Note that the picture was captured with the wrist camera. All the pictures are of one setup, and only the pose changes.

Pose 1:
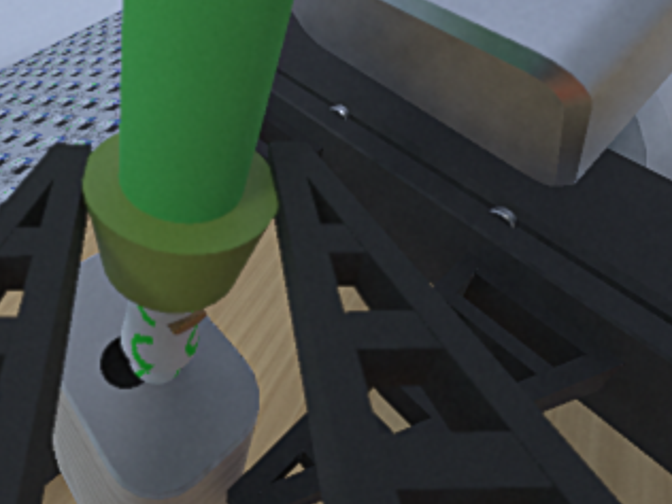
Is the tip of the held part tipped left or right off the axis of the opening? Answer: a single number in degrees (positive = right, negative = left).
-4
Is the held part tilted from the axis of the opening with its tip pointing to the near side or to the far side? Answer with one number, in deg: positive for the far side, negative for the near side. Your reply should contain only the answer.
-3
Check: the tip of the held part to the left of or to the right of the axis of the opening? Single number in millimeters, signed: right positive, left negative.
3.5
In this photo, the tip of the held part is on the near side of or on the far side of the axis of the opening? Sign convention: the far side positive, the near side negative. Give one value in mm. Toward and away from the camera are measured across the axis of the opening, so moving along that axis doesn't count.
-0.5
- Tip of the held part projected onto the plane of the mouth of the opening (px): (156, 364)
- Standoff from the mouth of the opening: 0.4 mm

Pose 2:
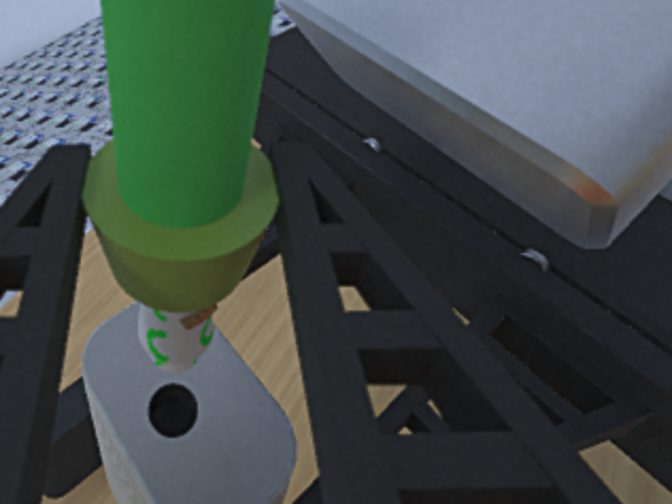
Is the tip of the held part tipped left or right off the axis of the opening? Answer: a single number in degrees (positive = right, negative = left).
-2
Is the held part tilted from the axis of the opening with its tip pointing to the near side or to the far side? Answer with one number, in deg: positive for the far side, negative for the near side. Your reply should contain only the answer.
-3
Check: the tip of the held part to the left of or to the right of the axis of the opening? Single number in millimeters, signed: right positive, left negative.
0.4
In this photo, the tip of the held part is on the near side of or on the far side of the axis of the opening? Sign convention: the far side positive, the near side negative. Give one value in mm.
2.5
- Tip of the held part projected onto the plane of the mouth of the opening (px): (175, 390)
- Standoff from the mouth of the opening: 10.6 mm

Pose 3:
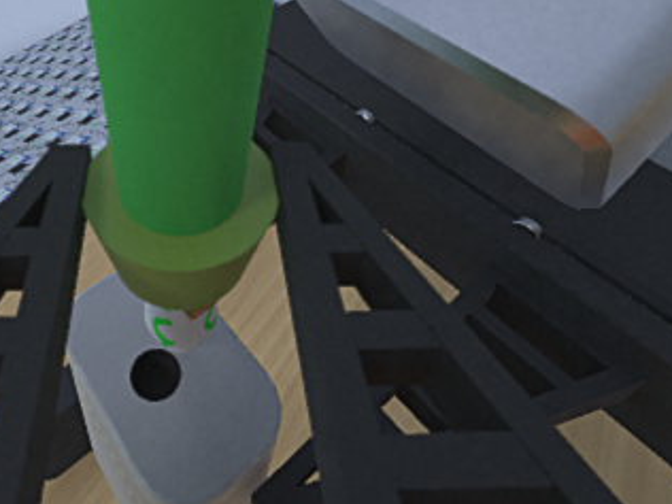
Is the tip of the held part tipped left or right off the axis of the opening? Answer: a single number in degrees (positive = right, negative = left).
0
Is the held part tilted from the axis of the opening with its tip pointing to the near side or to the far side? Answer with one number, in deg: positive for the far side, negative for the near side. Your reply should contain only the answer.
2
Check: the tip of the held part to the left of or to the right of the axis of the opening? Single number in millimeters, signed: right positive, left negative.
3.5
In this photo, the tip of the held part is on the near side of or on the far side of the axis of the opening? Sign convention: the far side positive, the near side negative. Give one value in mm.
3.1
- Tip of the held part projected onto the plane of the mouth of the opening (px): (181, 348)
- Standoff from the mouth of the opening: 4.6 mm

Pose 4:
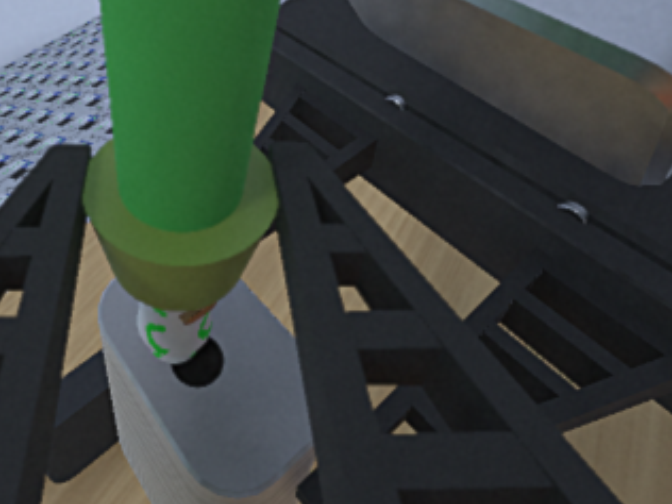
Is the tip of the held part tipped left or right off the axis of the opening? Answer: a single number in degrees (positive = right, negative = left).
-2
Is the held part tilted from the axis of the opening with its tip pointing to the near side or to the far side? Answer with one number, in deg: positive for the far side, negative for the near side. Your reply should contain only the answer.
0
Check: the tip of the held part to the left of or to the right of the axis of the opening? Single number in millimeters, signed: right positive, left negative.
-3.0
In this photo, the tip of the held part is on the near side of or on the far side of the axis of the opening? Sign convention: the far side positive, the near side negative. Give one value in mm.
2.1
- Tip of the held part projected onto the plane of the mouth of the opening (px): (173, 342)
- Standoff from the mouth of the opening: 0.3 mm

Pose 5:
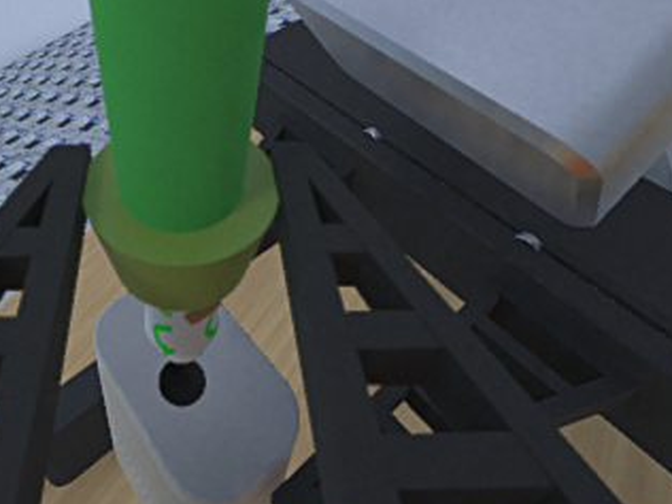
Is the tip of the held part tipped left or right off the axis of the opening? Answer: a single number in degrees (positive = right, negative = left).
0
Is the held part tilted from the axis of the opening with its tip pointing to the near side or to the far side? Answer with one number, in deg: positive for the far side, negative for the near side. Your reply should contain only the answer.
0
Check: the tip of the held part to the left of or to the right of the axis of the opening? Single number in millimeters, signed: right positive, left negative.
0.0
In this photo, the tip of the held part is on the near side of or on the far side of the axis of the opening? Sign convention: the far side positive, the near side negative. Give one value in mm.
0.0
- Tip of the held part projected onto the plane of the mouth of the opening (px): (182, 380)
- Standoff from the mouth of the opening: 10.8 mm

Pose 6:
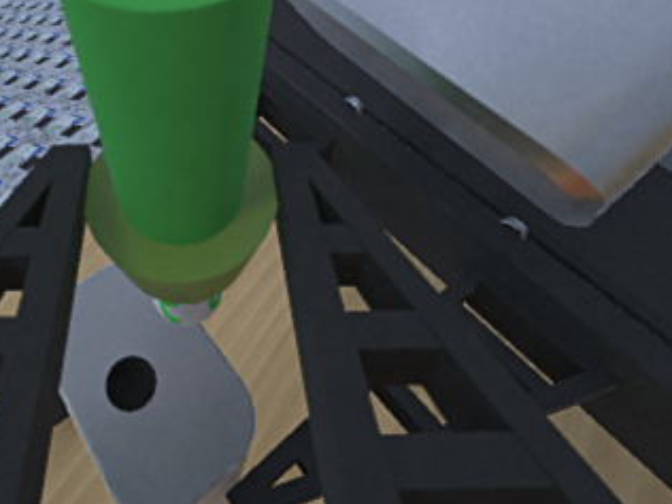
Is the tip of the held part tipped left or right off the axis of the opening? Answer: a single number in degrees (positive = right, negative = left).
2
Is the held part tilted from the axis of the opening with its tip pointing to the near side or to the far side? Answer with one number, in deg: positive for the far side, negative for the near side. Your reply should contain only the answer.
4
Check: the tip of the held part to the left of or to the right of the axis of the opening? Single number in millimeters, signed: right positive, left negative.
8.4
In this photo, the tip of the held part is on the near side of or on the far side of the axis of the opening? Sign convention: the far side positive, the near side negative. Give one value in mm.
7.5
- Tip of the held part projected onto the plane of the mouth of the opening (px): (187, 318)
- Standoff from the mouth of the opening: 4.6 mm

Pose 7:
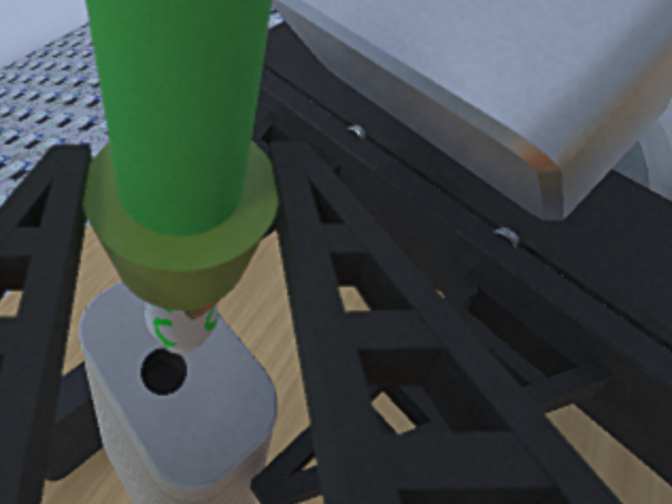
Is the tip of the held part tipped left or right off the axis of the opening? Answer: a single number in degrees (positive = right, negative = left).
0
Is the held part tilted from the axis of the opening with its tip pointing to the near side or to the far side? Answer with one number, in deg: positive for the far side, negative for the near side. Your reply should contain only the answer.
3
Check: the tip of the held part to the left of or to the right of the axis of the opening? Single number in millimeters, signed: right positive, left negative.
2.6
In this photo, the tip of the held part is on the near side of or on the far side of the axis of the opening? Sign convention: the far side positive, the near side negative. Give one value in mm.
-0.7
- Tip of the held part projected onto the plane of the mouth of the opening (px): (182, 374)
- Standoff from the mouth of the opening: 11.6 mm

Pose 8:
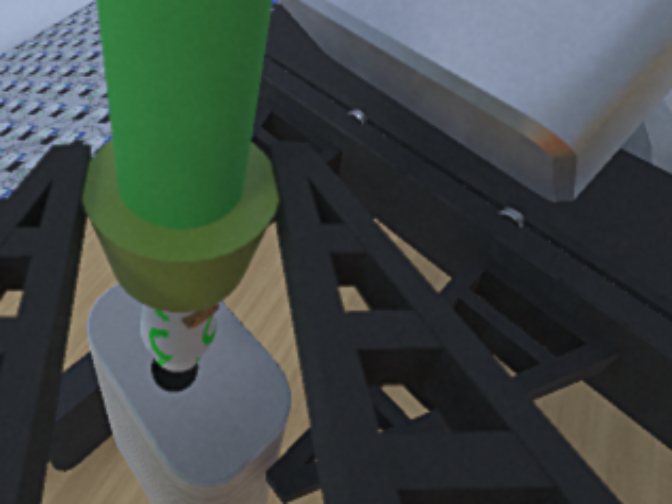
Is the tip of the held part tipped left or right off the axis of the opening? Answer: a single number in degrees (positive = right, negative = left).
-2
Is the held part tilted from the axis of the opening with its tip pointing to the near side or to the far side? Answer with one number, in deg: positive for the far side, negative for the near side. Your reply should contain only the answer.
-4
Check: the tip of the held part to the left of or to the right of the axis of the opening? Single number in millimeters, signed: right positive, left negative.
0.5
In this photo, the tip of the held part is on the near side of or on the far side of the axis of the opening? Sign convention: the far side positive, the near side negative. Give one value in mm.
-2.7
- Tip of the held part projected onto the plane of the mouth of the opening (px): (179, 386)
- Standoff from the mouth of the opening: 10.7 mm
